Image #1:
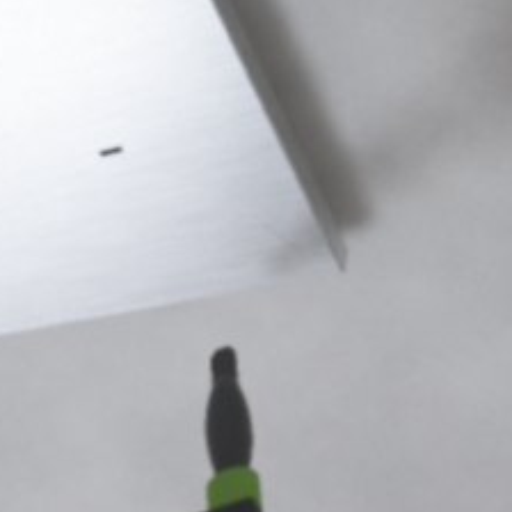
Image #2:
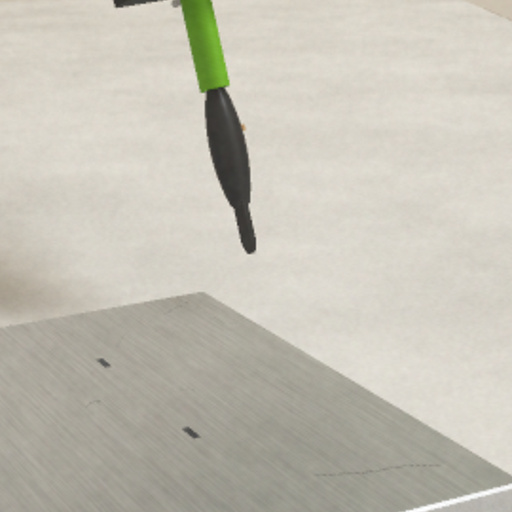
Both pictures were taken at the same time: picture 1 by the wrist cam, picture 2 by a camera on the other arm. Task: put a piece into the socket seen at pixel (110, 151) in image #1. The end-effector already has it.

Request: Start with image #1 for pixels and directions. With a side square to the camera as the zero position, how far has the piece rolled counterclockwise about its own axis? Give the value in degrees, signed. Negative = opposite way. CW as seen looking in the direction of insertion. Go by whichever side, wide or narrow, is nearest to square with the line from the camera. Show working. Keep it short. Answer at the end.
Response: Across its leading end, its midline runs from [216, 350] to [229, 346]
Square to the camera, that would run from [216, 349] to [229, 348]
So it's rolled about 20° counterclockwise
Answer: 20
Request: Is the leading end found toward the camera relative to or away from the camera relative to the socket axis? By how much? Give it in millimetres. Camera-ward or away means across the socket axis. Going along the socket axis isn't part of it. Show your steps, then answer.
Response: Image #1: leading end at [222, 348], socket at [110, 151]
Image #2: leading end at [251, 253], socket at [103, 362]
Let g be the gap along the axis, d the offset away from image #1's camera, and s the offset to the right in image #1
s ≈ 25.8 mm
In image #1 it looks 19.6 mm out along the axis: 0.65 g + 0.76 d - 0.09 s = 19.6
In image #2 it looks 17.4 mm out along the axis: 0.94 g - 0.11 d + 0.33 s = 17.4
Solving: g = 11.7 mm, d = 18.9 mm
Answer: Away, 18.9 mm
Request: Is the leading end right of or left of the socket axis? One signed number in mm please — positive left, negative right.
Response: -25.8
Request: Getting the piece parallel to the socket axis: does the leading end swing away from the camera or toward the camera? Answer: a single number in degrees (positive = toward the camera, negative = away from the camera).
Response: 14
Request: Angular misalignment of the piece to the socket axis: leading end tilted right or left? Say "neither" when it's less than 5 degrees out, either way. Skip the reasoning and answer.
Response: Left
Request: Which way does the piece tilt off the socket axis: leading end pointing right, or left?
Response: Left
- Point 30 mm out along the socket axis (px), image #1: [46, 289]
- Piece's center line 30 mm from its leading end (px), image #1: [233, 490]
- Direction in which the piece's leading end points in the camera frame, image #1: [0.00, -0.43, 0.90]
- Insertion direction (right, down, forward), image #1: [0.24, -0.57, 0.78]
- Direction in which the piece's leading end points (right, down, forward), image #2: [0.22, 0.97, 0.06]
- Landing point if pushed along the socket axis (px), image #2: [252, 317]
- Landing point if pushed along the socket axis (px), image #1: [237, 295]
